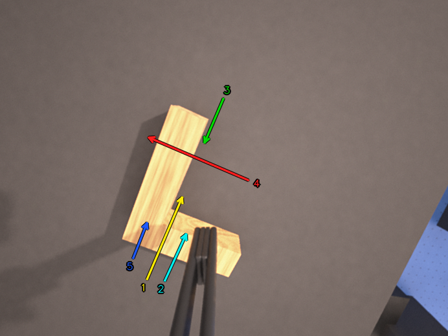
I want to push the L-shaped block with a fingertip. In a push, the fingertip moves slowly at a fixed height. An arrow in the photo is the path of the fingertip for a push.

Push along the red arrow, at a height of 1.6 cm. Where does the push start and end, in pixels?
From (248, 180) to (148, 137)

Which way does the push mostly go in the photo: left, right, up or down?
left

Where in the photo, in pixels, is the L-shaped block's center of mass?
(178, 204)

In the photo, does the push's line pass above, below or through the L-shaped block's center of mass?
Above it

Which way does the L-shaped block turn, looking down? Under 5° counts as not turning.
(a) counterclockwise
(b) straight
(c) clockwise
a
